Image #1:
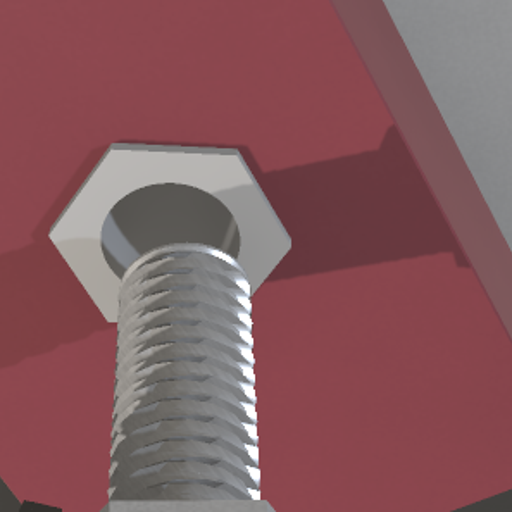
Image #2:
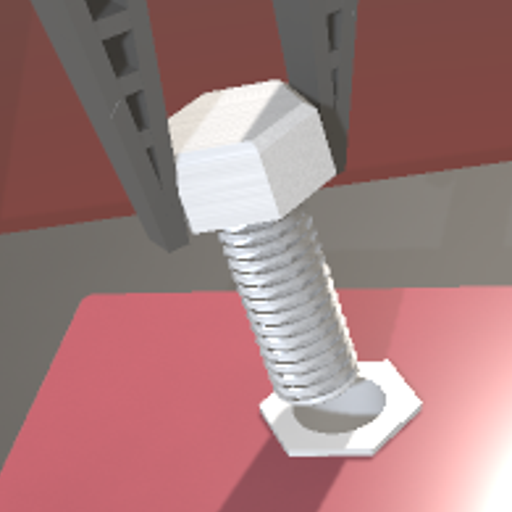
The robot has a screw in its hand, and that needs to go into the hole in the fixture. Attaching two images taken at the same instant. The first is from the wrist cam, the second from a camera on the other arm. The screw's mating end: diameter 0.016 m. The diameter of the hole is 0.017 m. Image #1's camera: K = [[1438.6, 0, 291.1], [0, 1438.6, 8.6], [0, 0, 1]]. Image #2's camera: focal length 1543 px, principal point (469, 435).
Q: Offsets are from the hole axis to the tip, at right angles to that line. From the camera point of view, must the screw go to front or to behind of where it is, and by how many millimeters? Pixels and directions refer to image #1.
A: To front, 2.3 mm

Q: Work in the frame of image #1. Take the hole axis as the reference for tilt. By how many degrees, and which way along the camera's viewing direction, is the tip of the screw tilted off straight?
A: 9° toward the camera

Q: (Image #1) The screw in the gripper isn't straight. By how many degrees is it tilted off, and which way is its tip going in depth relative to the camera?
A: 9°, tip toward the camera

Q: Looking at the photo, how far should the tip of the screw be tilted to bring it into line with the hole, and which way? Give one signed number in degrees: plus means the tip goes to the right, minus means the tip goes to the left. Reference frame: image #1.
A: 3°

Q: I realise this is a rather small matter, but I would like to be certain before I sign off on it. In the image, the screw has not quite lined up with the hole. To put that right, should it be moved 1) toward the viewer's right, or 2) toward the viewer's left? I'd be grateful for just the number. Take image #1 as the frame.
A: 2

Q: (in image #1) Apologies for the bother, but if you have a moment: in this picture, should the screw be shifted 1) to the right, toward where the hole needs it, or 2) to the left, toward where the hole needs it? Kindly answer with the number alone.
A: 2

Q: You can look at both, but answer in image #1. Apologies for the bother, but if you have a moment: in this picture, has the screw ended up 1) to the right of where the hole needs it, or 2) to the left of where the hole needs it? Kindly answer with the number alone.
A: 1
